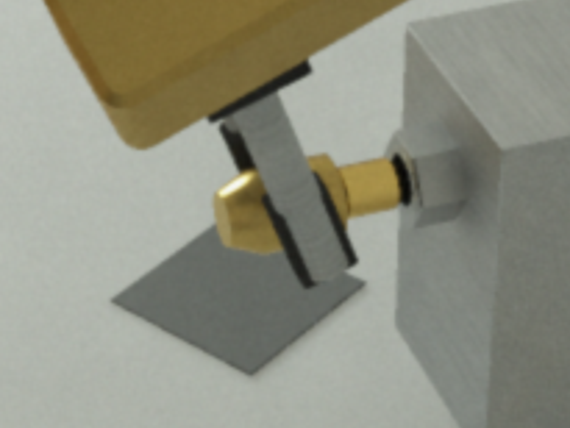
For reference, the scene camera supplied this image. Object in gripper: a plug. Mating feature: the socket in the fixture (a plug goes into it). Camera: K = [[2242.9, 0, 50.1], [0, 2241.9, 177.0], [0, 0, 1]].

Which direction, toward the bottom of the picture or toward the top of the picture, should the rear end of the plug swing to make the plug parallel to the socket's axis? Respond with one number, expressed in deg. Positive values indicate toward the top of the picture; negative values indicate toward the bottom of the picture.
0
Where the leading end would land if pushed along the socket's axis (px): [401, 180]
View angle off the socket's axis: 71 degrees
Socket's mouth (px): [401, 180]
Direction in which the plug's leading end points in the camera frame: [0.96, -0.20, 0.17]
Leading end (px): [396, 181]
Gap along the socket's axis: 1.2 mm
